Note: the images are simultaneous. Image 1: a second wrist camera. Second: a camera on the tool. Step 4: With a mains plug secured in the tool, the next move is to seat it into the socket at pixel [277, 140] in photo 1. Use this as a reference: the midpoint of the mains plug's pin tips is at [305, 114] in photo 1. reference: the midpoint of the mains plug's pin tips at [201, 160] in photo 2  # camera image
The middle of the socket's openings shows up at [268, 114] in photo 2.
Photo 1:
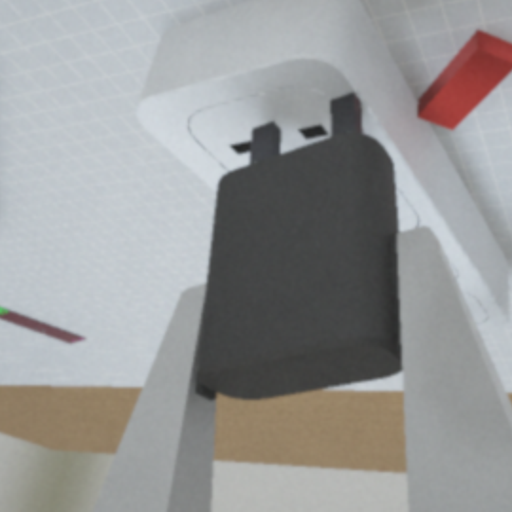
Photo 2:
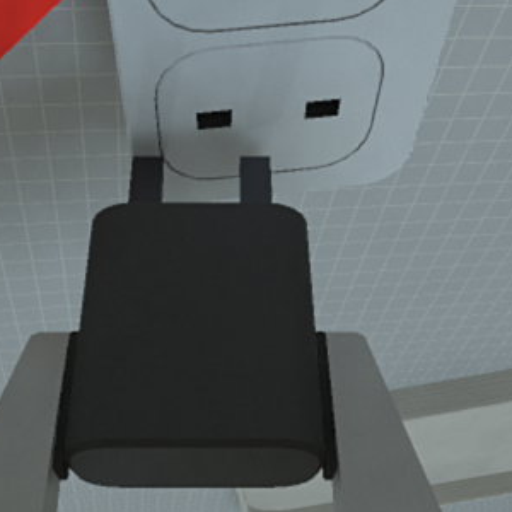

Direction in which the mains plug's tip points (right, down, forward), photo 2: [0.00, -0.83, 0.56]
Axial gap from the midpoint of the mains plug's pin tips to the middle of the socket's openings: 2 mm
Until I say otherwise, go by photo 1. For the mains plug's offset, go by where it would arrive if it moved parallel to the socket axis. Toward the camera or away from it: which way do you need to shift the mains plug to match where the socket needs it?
Away
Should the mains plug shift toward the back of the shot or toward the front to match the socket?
Toward the back
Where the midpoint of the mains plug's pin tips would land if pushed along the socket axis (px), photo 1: [306, 107]
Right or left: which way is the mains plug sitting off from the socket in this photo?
right
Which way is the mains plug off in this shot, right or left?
It's off to the right.
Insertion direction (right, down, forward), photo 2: [-0.14, -0.82, 0.56]
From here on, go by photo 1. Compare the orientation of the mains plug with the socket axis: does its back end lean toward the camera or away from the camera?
Toward
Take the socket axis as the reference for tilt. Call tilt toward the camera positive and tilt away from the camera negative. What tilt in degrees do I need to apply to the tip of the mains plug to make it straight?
+5°
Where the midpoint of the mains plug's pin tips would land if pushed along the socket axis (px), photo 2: [200, 153]
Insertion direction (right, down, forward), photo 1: [0.13, -0.85, 0.51]
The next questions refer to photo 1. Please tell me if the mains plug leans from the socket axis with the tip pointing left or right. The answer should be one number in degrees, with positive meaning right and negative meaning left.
-7
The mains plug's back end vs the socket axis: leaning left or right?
Right
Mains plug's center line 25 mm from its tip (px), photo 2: [199, 259]
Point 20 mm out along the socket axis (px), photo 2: [287, 190]
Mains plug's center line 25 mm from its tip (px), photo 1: [303, 197]
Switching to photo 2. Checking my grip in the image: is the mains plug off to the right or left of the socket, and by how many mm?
Left, 15 mm
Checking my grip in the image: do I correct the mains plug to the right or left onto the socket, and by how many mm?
Right, 15 mm
